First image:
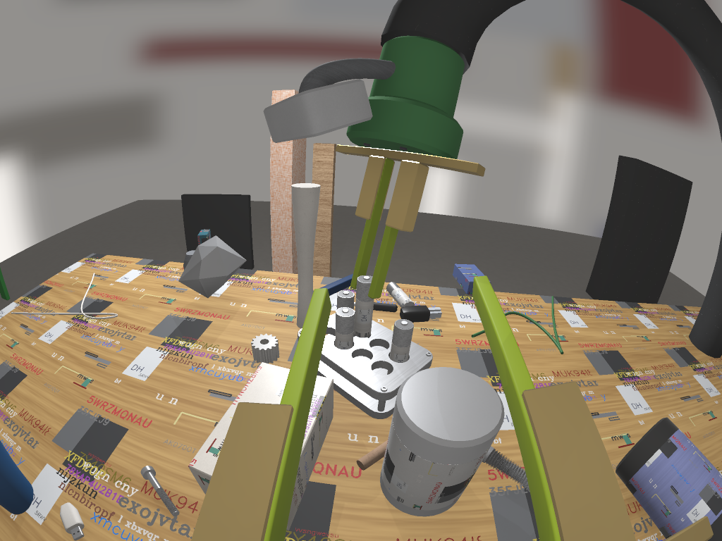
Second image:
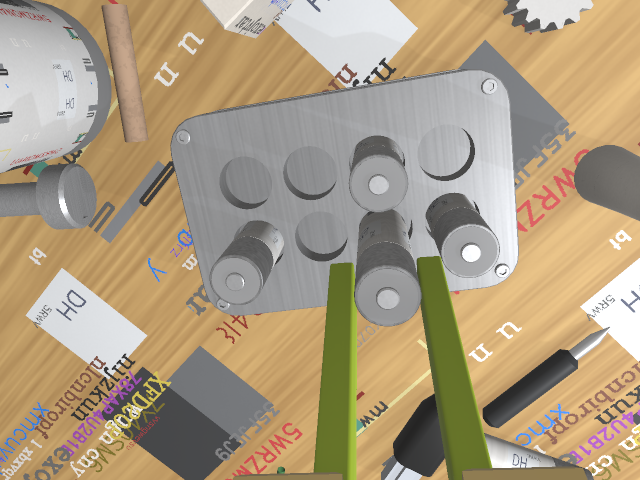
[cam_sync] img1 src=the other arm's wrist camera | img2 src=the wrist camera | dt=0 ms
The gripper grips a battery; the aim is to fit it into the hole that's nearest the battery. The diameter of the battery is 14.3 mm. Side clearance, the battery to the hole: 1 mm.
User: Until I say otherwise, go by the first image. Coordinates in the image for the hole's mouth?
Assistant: (361, 333)
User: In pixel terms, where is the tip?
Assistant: (362, 333)
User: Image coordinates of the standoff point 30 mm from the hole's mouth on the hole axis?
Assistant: (363, 302)
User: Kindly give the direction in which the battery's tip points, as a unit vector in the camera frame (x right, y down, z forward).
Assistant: [-0.06, 0.91, 0.41]
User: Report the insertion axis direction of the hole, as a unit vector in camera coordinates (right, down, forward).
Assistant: [-0.06, 0.91, 0.40]
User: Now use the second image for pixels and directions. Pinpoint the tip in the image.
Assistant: (382, 229)
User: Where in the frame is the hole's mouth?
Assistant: (385, 228)
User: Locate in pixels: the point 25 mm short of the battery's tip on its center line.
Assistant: (384, 257)
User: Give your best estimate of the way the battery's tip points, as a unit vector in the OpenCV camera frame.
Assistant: [0.09, -0.30, 0.95]
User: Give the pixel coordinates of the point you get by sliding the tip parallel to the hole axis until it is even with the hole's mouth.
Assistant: (382, 228)
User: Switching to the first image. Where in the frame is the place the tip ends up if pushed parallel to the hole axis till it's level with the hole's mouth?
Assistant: (362, 334)
